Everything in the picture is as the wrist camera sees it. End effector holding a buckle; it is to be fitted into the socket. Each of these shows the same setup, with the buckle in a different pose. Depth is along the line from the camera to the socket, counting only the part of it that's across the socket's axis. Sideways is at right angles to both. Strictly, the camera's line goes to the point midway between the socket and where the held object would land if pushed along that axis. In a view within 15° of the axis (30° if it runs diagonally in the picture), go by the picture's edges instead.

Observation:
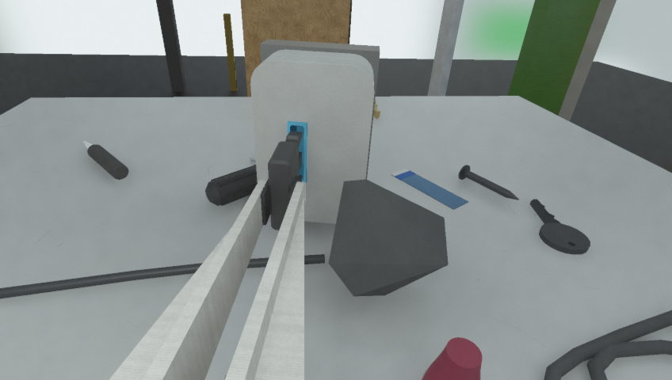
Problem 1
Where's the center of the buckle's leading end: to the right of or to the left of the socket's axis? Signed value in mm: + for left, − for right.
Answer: +0.1
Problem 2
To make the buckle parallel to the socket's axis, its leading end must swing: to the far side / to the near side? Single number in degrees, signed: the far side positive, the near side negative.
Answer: +0.1
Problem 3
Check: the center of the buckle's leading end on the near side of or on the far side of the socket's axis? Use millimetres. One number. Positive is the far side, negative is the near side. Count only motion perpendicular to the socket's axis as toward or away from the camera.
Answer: +0.3
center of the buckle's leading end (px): [296, 156]
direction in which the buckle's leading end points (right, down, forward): [0.08, -0.51, 0.86]
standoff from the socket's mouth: 2.2 mm

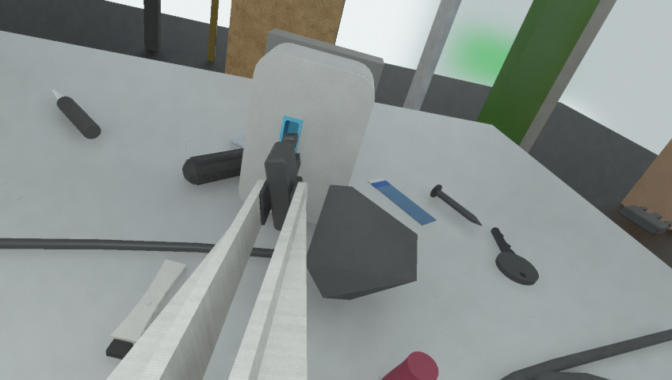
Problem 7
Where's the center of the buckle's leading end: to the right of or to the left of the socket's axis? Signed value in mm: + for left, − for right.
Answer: -5.0
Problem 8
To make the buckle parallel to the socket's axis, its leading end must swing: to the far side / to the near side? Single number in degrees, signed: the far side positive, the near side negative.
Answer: -2.4
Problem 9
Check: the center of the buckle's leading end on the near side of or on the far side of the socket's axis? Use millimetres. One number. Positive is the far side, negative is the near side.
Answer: +1.2
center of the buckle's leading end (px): [294, 158]
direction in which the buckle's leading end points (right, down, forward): [0.05, -0.48, 0.88]
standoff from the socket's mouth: 3.5 mm

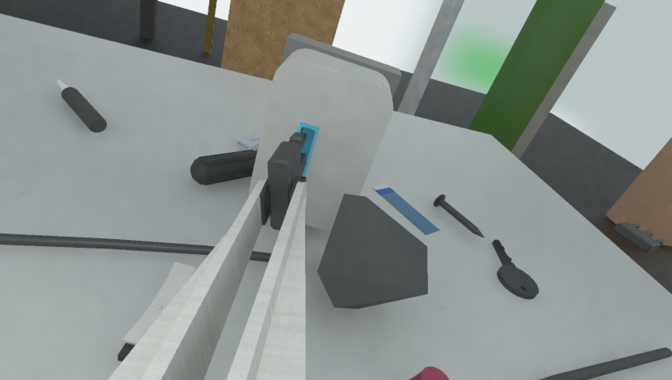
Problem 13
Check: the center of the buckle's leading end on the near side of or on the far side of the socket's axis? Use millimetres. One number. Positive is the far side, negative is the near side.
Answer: +0.4
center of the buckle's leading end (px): [300, 157]
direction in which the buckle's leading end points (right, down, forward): [0.14, -0.49, 0.86]
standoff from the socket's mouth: 1.9 mm

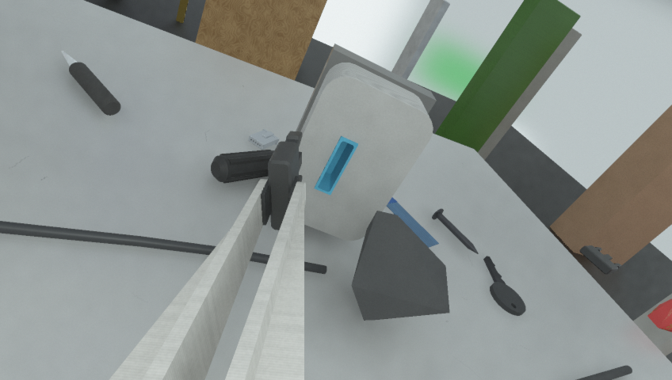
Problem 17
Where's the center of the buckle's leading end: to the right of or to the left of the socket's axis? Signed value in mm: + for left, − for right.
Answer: +19.9
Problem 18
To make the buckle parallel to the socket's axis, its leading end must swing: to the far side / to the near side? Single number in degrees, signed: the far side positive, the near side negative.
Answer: -0.9
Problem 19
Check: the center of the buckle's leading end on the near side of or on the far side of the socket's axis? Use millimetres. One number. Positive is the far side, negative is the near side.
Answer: -3.8
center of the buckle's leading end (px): [296, 156]
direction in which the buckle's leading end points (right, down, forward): [0.08, -0.51, 0.86]
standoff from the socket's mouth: 2.5 mm

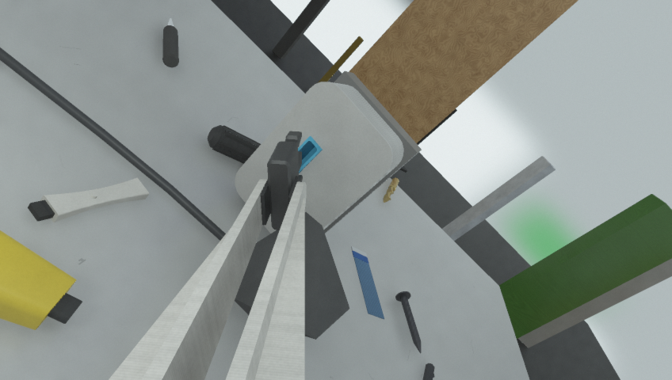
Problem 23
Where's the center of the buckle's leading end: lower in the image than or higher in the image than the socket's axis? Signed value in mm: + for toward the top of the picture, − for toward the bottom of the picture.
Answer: +3.4
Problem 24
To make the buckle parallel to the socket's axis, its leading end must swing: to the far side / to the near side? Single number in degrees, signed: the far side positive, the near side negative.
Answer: -11.2
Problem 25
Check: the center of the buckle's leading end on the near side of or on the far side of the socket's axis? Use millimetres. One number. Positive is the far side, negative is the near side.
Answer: -7.1
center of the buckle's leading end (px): [296, 156]
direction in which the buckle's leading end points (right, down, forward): [0.08, -0.51, 0.86]
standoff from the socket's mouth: 10.0 mm

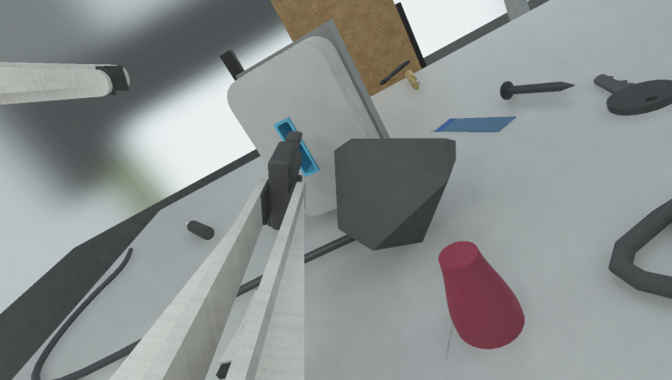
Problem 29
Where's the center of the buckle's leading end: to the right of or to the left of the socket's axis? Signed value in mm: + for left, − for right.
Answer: -3.1
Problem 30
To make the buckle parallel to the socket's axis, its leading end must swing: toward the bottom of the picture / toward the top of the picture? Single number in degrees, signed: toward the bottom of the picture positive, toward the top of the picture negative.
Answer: +0.2
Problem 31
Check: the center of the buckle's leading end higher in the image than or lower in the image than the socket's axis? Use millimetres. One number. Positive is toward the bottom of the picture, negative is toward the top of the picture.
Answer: -1.5
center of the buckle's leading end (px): [296, 156]
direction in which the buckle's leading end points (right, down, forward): [0.08, -0.51, 0.86]
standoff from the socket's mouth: 12.2 mm

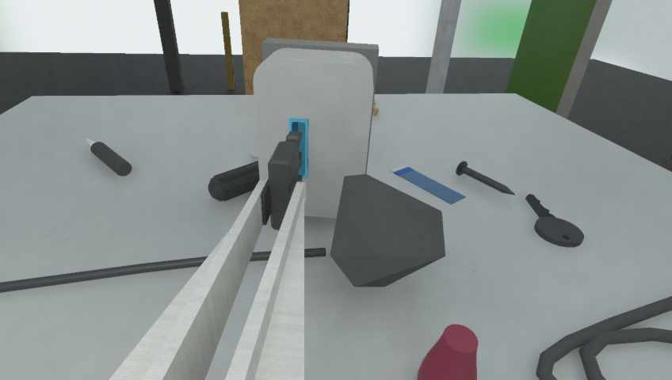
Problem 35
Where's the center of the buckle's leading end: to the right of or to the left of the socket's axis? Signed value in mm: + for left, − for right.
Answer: 0.0
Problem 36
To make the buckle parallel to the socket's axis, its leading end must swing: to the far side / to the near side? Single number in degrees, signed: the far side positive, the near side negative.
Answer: 0.0
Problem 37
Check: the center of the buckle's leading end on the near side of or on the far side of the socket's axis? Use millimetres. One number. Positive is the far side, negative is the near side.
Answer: 0.0
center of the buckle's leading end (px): [296, 156]
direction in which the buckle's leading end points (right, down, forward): [0.08, -0.51, 0.86]
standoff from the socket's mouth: 7.5 mm

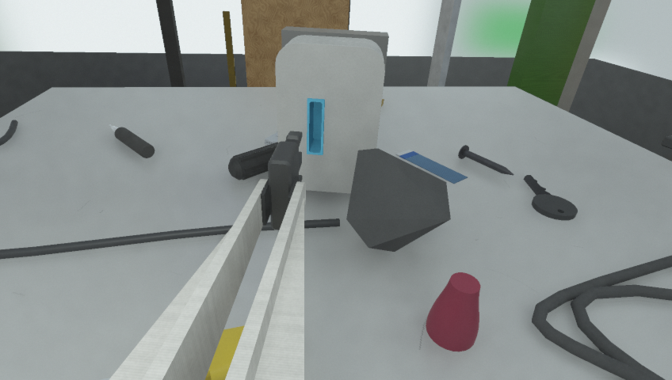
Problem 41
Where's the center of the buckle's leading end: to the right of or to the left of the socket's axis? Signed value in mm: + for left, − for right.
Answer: +4.4
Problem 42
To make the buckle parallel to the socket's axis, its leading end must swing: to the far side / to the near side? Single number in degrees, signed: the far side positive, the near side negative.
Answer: +0.1
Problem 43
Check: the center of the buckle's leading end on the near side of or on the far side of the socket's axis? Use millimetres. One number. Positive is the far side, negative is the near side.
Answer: +4.9
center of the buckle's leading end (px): [296, 156]
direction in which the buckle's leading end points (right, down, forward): [0.08, -0.51, 0.86]
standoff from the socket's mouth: 29.7 mm
